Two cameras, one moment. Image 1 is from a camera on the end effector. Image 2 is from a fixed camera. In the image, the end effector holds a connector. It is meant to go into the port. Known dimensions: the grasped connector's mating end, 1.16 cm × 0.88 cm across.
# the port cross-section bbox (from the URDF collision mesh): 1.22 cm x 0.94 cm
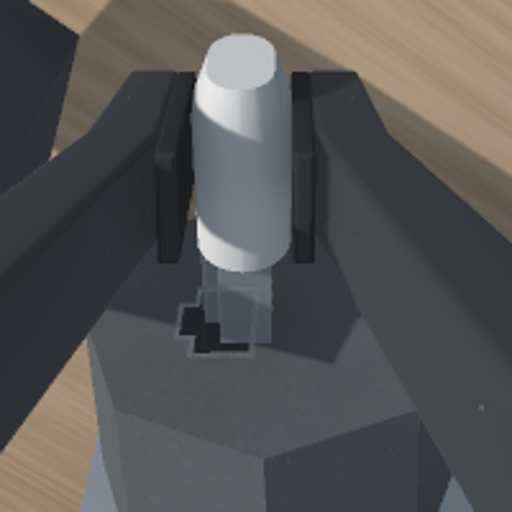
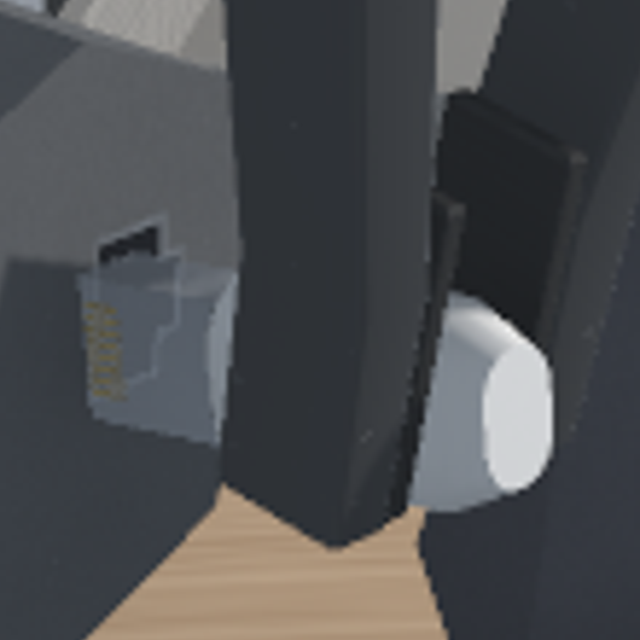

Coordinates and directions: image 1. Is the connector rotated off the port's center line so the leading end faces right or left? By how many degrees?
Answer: Left, 1.2°

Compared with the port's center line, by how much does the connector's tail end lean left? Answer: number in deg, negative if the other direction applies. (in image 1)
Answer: -1.2

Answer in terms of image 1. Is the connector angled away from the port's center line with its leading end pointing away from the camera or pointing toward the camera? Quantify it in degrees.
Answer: Away, 8.5°

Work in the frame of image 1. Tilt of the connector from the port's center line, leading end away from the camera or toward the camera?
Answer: Away

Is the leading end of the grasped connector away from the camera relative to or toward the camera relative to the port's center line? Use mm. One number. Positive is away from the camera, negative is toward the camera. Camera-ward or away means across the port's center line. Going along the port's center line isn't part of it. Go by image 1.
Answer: 0.7
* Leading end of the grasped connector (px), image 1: (247, 309)
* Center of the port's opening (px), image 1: (224, 320)
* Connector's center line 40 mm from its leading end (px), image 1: (241, 66)
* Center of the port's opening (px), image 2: (127, 308)
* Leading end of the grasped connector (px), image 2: (112, 334)
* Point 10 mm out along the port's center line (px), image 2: (226, 344)
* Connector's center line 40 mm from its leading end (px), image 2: (509, 416)
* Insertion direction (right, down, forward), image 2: [-0.77, -0.34, 0.54]
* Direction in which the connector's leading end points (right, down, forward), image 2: [-0.75, -0.22, 0.63]
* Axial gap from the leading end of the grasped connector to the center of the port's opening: 1.1 mm
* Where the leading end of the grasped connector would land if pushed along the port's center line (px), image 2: (101, 330)
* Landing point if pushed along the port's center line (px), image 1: (247, 315)

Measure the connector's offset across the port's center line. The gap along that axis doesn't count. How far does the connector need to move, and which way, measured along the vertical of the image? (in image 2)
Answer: 2.3 mm toward the top
